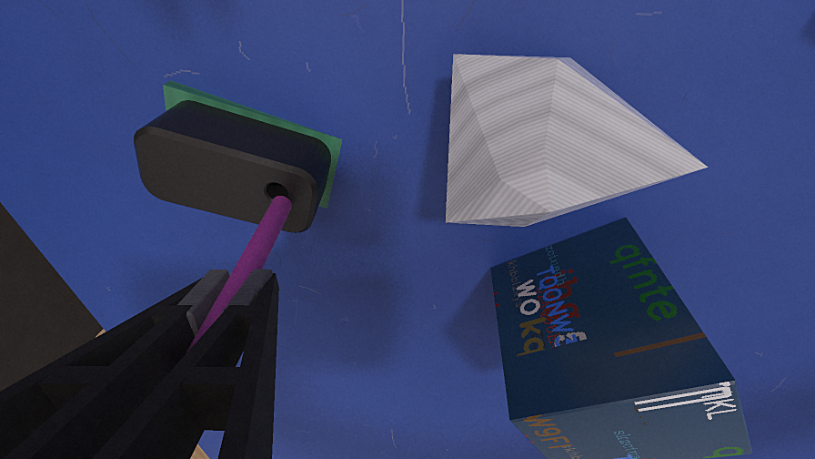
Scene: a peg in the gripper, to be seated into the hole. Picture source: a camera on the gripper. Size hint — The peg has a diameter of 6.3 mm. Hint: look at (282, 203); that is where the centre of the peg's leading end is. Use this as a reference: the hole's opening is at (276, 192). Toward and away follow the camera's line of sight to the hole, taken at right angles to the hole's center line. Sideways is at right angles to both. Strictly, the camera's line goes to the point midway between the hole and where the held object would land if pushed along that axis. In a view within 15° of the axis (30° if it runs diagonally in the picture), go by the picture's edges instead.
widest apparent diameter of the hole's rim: 23 px
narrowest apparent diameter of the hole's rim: 16 px
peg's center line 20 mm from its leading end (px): (261, 244)
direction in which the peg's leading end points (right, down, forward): [0.02, -0.63, 0.77]
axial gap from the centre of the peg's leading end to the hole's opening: 1.6 mm
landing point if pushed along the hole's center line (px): (283, 200)

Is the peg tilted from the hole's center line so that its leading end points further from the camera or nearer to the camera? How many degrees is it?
0 degrees

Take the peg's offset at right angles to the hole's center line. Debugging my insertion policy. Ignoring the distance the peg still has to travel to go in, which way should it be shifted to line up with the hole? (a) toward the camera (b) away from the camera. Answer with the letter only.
a

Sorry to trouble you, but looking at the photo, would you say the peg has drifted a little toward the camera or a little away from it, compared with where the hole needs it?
away
